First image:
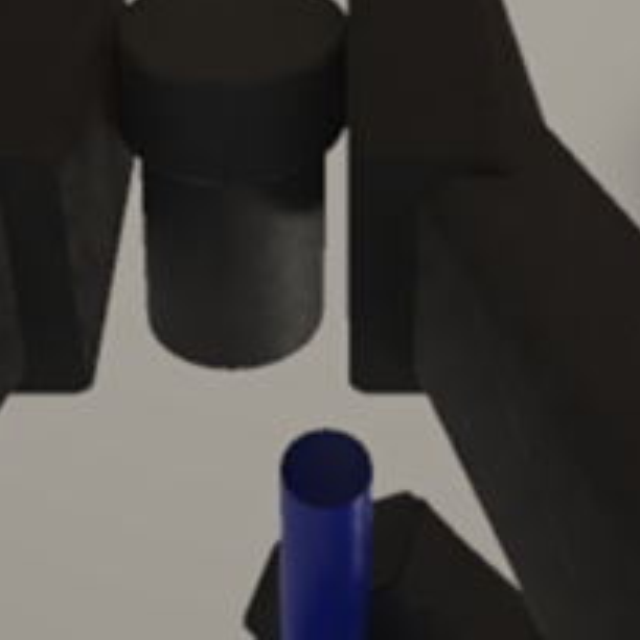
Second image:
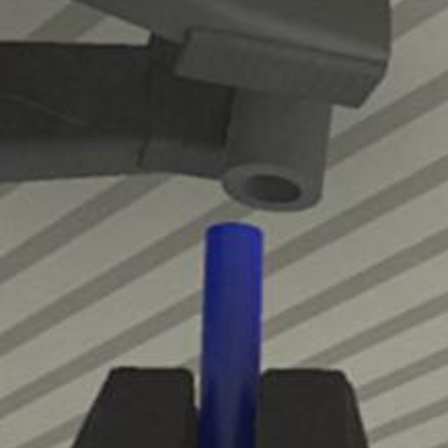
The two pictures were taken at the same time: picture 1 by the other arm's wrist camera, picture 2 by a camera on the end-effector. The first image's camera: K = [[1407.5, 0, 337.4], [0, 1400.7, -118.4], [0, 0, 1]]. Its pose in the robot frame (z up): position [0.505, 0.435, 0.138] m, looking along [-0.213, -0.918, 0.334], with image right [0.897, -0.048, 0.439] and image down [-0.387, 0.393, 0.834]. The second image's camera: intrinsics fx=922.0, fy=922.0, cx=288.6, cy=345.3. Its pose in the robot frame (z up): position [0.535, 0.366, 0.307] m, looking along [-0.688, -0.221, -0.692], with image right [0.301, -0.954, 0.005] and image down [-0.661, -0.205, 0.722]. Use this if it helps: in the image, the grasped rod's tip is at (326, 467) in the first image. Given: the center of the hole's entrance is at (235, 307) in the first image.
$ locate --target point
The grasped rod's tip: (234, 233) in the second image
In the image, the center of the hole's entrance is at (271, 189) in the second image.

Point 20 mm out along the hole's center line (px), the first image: (238, 488)
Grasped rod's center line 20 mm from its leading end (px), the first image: (324, 614)
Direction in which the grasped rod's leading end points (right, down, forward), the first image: [0.01, -0.86, -0.51]
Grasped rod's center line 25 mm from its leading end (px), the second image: (228, 426)
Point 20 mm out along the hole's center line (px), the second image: (251, 323)
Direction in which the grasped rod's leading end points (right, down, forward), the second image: [0.01, -0.96, 0.27]
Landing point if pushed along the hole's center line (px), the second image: (246, 155)
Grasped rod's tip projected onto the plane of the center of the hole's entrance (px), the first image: (328, 359)
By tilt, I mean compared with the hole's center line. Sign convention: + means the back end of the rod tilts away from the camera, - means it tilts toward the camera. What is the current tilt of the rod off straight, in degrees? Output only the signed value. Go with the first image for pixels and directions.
+7
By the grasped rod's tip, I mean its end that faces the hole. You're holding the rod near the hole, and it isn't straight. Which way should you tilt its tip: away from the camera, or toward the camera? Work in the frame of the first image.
away
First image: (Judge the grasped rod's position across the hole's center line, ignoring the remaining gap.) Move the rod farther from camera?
Yes
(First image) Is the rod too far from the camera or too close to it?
Too close to the camera, by 6.1 mm.
